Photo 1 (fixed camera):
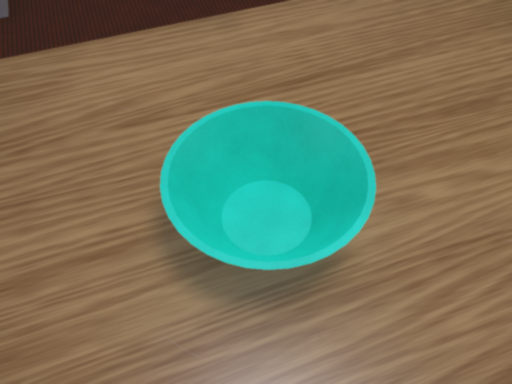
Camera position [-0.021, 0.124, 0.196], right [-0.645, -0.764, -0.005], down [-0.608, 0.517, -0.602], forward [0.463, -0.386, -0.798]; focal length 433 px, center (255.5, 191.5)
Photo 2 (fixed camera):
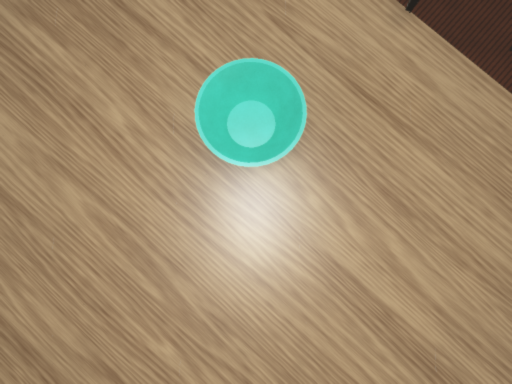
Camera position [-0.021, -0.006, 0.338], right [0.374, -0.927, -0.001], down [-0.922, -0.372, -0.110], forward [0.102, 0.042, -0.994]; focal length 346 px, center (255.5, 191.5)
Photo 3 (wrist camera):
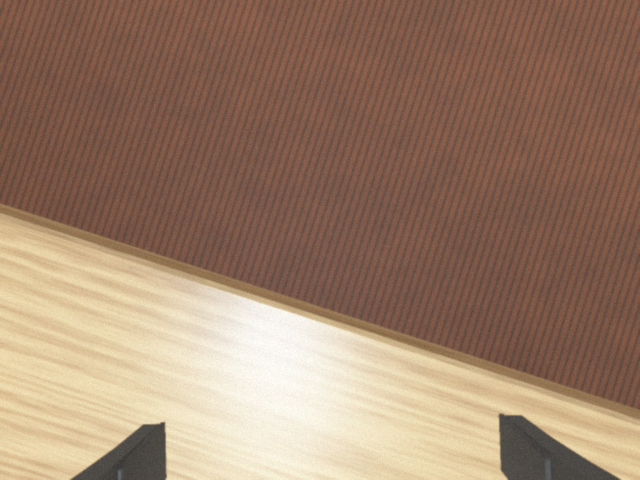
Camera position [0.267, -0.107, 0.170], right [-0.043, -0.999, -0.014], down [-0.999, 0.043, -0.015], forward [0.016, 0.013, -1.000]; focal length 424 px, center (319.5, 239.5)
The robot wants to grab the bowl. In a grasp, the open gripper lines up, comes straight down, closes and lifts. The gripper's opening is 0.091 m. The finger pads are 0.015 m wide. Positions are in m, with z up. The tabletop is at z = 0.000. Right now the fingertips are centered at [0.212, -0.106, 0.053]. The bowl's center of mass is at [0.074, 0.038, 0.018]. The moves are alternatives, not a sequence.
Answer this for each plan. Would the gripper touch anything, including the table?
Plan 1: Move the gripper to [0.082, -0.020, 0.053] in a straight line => No.
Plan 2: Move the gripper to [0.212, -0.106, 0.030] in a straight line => No.
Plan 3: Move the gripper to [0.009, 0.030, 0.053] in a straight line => No.
